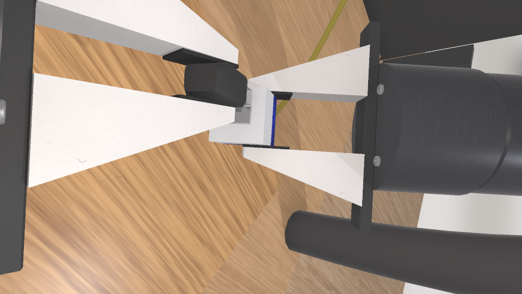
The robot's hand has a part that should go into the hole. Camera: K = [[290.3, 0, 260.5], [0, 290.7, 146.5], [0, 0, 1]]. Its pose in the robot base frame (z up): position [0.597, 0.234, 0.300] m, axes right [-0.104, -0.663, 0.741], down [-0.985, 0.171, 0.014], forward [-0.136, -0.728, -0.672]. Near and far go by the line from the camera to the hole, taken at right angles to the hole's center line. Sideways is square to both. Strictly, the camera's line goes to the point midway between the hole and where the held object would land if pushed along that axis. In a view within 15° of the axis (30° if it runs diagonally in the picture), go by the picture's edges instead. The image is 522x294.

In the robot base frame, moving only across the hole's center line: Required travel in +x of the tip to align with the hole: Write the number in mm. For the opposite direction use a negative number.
-7.4
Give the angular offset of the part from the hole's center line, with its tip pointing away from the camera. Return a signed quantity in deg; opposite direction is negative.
0
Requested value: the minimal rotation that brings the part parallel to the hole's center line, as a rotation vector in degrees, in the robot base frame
[2, 1, -2]
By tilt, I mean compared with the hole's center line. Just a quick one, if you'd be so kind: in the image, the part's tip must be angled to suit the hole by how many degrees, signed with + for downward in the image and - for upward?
+3°
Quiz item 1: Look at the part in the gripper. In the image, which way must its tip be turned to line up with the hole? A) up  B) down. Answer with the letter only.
B
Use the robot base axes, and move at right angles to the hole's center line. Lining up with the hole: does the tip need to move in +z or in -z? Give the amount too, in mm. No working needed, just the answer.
0.9 mm -z
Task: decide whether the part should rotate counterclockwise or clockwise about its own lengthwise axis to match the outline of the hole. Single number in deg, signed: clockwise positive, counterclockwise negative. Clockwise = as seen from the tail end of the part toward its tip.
0
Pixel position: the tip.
(239, 97)
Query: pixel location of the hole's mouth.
(236, 114)
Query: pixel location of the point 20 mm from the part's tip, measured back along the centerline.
(222, 88)
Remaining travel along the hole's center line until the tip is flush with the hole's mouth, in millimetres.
0.4 mm
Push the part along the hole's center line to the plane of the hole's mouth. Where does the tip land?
(240, 97)
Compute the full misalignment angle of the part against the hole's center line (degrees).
3
